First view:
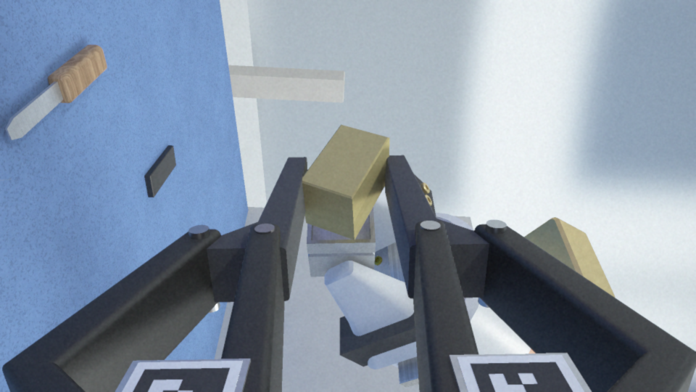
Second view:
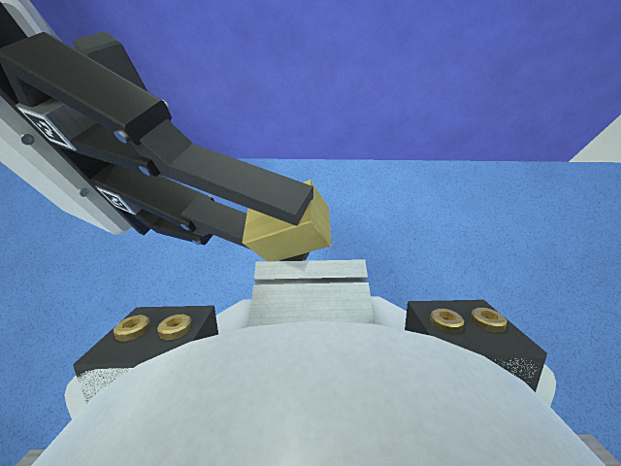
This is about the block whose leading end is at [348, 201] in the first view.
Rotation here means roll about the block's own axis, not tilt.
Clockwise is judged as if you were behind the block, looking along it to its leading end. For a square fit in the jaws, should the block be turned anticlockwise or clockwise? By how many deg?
26 degrees anticlockwise

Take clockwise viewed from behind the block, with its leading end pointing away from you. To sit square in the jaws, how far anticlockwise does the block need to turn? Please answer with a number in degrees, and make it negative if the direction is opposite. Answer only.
26

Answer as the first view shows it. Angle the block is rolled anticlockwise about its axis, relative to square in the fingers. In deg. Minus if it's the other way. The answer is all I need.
-26

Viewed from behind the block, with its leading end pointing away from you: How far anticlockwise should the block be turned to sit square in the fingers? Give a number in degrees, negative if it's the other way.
26
